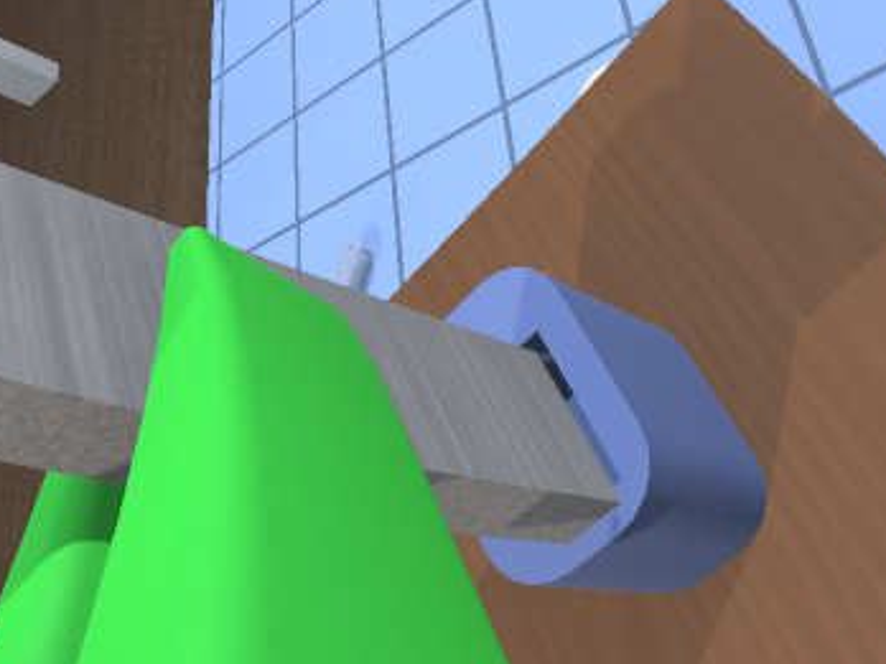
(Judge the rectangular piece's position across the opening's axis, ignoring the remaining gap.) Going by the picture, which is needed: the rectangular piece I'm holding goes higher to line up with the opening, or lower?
higher
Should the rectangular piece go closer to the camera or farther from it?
Farther
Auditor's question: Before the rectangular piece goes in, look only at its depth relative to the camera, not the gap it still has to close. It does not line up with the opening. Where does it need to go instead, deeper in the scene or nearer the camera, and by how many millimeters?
Deeper in the scene, 3 mm
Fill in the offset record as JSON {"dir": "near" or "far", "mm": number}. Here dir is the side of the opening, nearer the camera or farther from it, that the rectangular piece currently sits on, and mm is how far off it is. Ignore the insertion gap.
{"dir": "near", "mm": 3}
